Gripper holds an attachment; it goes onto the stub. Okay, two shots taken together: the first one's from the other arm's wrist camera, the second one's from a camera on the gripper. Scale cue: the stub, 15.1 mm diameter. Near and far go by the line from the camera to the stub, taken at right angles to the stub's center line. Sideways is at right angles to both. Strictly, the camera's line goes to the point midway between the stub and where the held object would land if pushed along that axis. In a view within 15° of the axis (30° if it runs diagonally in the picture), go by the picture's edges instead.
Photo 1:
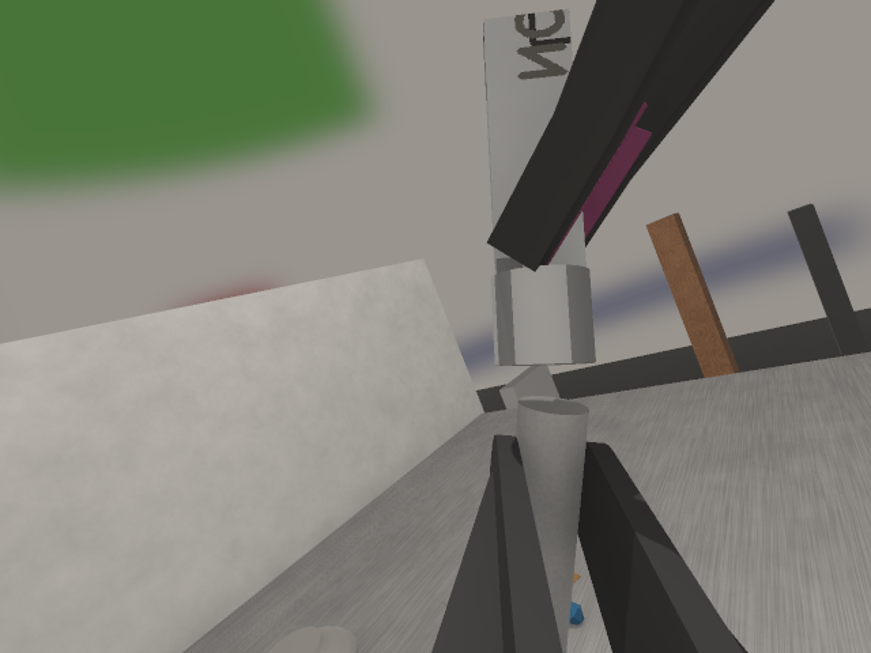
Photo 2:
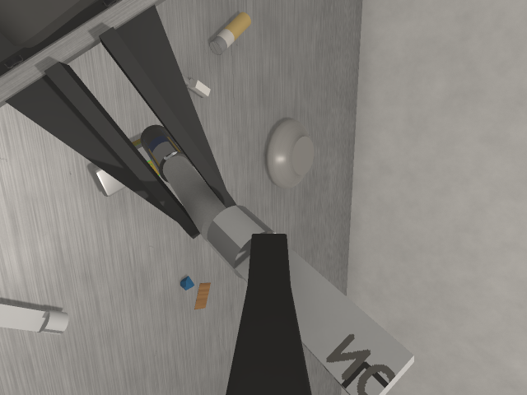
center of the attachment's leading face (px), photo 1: [544, 364]
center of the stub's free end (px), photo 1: [552, 404]
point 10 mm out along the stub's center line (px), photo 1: [556, 360]
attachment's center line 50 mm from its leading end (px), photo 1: [530, 133]
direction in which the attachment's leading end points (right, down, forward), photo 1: [0.04, 1.00, -0.08]
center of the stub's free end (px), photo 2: [219, 228]
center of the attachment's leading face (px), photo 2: [229, 227]
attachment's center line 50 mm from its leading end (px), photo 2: [320, 316]
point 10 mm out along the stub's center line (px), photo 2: [228, 241]
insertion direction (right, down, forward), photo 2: [-0.46, -0.45, 0.77]
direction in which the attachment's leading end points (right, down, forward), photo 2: [-0.60, -0.47, 0.65]
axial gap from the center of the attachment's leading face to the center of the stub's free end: 9.7 mm
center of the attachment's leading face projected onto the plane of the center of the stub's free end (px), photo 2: [220, 215]
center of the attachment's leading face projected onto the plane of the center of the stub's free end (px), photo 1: [540, 409]
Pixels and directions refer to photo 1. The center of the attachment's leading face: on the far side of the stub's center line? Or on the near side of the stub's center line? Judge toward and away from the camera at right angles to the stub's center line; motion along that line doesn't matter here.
near side
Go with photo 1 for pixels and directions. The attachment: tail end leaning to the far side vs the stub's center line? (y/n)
yes
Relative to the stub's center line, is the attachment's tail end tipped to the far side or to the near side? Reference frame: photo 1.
far side
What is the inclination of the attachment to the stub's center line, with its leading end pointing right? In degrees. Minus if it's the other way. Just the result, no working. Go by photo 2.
-6.5
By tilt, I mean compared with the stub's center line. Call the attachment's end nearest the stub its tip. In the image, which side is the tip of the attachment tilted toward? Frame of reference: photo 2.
Left
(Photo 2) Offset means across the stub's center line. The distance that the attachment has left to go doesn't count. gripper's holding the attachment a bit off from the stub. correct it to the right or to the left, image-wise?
to the left
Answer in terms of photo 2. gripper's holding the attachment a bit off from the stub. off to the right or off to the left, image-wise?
to the right
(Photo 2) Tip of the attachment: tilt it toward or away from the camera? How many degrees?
Away, 8.3°
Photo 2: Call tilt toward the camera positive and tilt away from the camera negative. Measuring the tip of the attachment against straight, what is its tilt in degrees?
+8.3°
